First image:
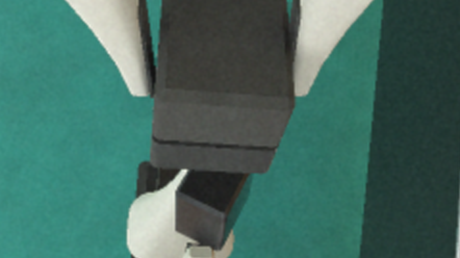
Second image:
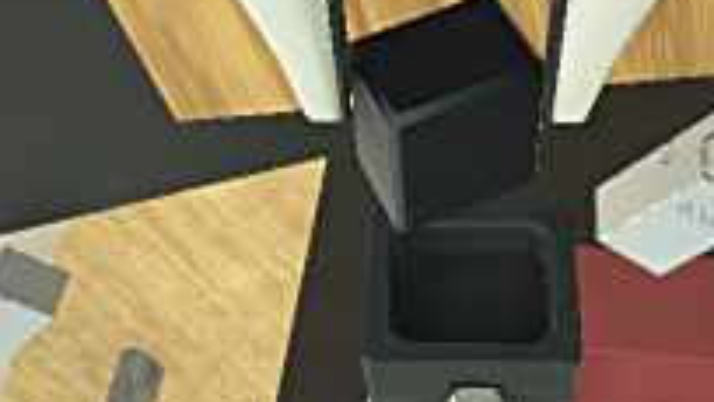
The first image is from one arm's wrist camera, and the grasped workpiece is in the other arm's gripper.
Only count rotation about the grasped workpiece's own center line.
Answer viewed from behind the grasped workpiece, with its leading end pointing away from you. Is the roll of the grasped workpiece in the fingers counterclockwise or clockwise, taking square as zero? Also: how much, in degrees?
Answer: Counterclockwise, 26°
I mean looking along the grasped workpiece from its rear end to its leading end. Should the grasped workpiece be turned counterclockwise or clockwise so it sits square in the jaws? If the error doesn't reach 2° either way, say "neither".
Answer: Clockwise
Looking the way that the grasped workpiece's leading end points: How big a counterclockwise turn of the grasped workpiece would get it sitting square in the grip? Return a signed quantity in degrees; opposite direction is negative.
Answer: -26
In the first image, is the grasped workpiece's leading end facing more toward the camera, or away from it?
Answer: Toward
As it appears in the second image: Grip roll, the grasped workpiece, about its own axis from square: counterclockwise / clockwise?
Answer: Counterclockwise
